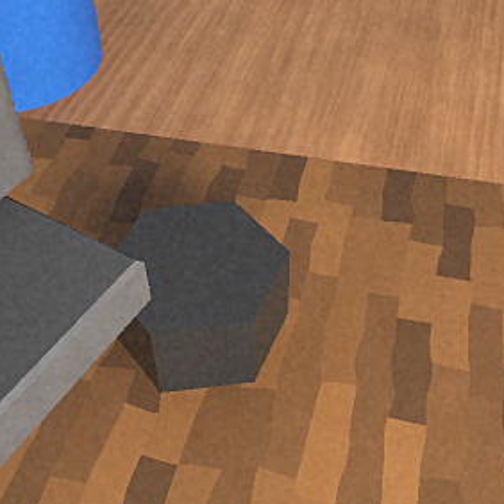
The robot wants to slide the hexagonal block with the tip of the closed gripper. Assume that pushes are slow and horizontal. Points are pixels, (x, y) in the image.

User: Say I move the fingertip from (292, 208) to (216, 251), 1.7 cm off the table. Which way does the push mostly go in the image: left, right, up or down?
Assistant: left

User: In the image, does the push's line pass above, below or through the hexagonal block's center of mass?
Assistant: Above it

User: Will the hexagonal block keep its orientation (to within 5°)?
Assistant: No
